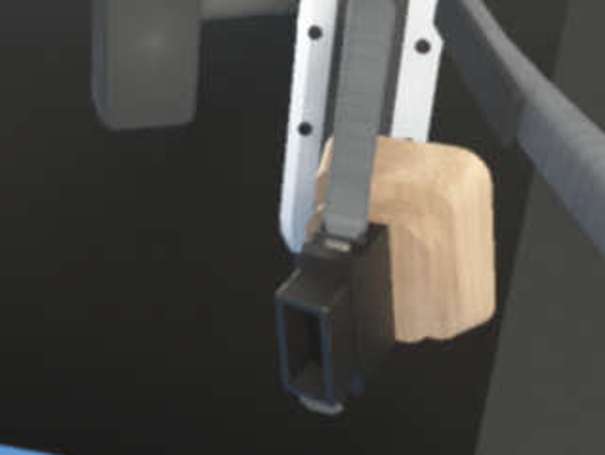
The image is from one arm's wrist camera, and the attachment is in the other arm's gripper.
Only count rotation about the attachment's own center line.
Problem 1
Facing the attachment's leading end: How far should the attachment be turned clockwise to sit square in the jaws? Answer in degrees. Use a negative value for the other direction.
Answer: 10

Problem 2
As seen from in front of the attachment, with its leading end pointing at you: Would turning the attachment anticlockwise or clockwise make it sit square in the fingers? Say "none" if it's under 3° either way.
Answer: clockwise

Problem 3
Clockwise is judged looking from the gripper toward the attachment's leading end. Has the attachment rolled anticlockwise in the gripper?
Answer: no
